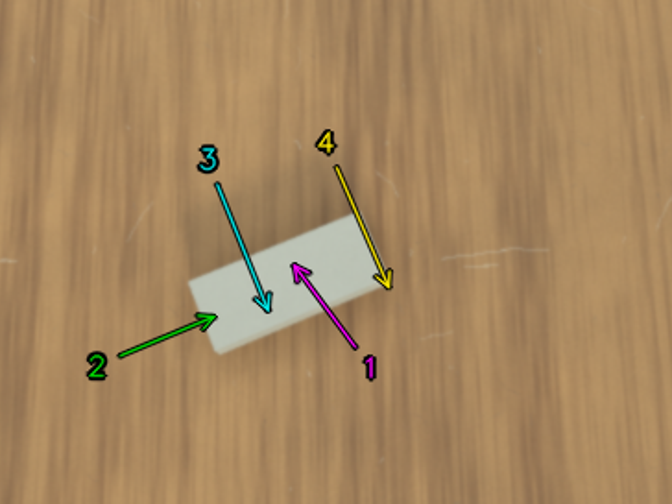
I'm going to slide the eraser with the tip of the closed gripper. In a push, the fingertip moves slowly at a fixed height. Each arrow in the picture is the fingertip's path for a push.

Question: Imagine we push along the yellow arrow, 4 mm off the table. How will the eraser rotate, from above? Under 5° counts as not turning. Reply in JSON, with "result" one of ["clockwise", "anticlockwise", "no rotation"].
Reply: {"result": "clockwise"}
